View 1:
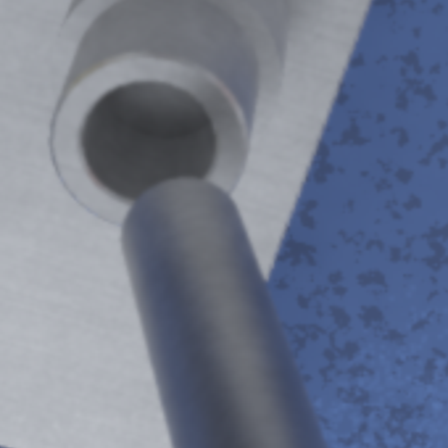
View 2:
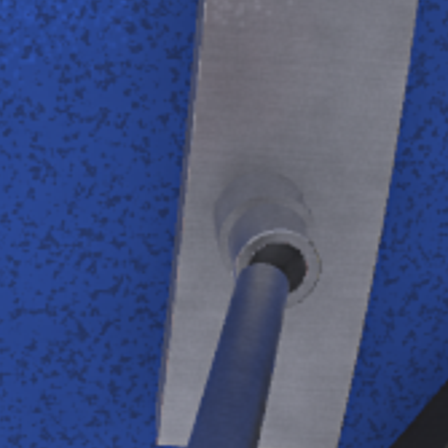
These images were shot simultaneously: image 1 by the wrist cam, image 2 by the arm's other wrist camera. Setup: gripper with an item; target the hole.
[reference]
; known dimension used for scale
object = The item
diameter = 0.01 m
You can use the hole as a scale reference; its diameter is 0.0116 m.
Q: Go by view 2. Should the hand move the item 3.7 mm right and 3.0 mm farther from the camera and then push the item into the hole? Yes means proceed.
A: No. Swing the item's rear end 14 degrees right, pivoting on its tip. Then make that move, and push it straight in.
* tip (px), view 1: (181, 233)
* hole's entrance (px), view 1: (148, 144)
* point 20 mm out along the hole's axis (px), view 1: (118, 258)
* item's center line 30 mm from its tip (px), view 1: (241, 424)
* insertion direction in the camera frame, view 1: [-0.06, -0.31, 0.95]
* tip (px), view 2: (262, 287)
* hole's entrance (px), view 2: (277, 271)
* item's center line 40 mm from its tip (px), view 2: (229, 419)
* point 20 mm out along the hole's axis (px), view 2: (292, 318)
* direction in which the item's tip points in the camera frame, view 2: [0.28, -0.40, 0.87]
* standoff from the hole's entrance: 10.7 mm
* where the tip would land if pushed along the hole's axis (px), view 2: (255, 262)
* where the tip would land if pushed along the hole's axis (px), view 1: (194, 173)
